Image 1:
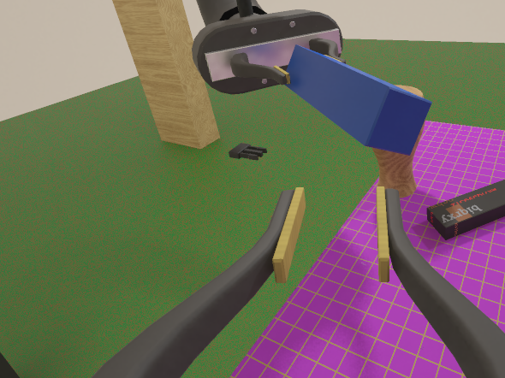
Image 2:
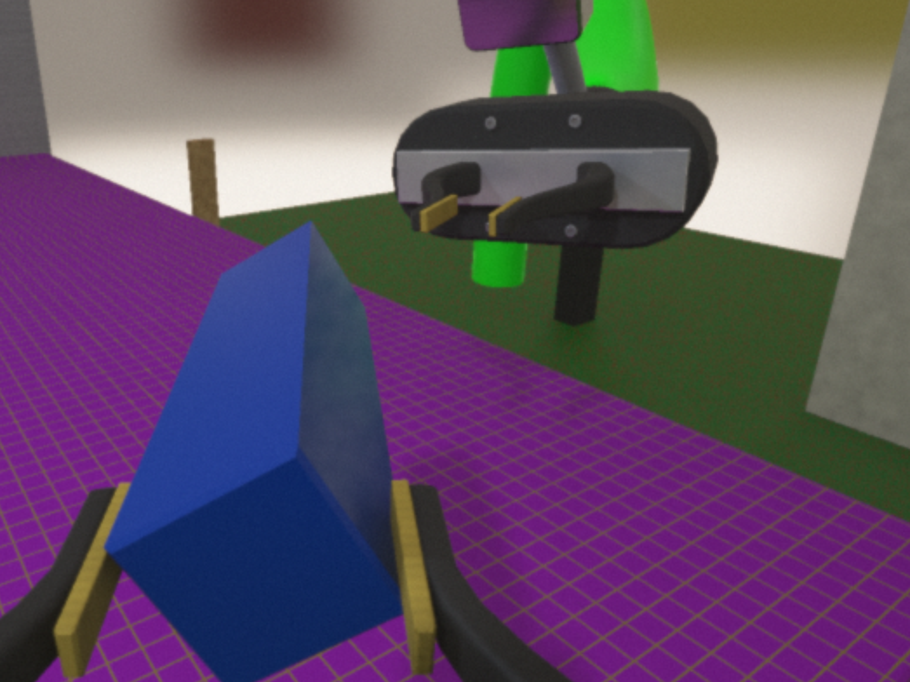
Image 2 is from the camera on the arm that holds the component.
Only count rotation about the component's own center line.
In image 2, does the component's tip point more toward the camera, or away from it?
Away
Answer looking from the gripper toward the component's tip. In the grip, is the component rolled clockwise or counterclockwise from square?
Counterclockwise
